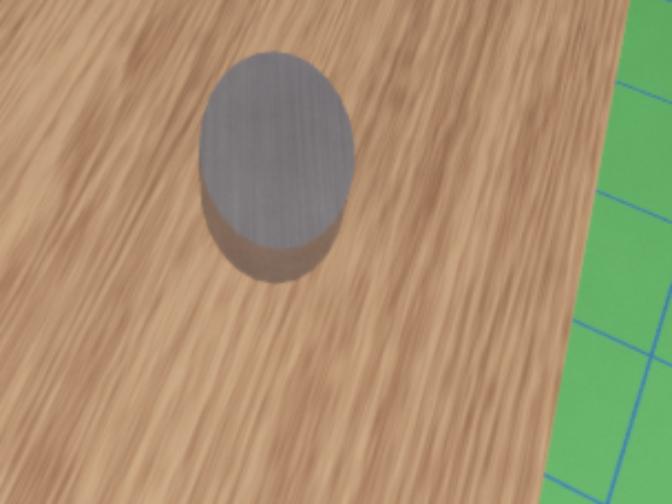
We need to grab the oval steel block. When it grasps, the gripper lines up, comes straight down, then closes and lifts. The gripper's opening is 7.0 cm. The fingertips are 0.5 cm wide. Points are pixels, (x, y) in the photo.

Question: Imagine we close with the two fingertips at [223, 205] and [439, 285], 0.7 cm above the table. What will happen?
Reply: A finger hits the oval steel block on the way in.
